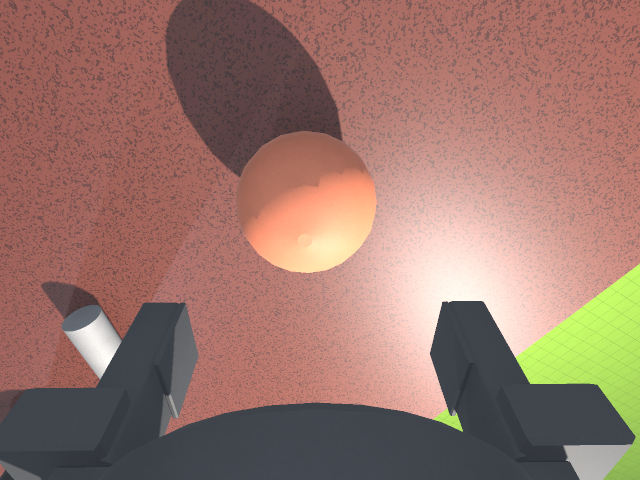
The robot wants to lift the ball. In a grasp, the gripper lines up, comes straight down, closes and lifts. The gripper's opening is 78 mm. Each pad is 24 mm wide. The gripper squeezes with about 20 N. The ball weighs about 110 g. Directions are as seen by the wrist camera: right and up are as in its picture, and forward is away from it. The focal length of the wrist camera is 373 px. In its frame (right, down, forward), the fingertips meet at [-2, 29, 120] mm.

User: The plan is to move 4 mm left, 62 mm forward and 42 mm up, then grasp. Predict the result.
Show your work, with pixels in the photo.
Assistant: Open fingertips: [226, 212] and [387, 212]
Their height above the table: 43 mm
Way in: clear.
The fingers overlap it by 26 mm from their tips.
Width at the pads: 66 mm
Once gripped, the pads press on it about 10° from head-on.
Weight: about 110 g
Center of mass: [306, 203], 1 mm horizontally from the middle of where it's gripped
The pads can hold that.
Answer: It's held firmly, and lifts cleanly.

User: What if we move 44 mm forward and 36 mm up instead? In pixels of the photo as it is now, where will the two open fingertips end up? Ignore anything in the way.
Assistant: [227, 223] and [404, 223]

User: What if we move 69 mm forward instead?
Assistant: [239, 296] and [393, 296]

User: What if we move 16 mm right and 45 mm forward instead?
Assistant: [264, 305] and [441, 304]
